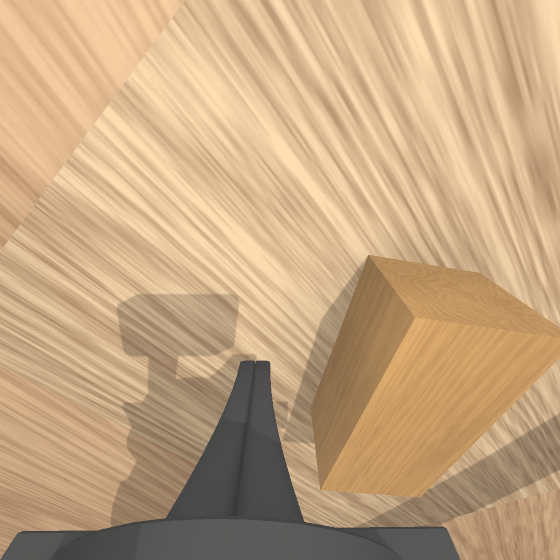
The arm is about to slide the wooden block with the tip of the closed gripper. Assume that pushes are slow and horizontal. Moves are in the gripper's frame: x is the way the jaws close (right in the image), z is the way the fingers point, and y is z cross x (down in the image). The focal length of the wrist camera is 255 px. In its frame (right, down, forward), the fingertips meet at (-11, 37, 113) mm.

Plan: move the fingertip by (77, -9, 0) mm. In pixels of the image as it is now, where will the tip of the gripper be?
(435, 348)

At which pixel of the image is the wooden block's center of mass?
(396, 386)

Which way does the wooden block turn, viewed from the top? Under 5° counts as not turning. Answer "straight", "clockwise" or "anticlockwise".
clockwise
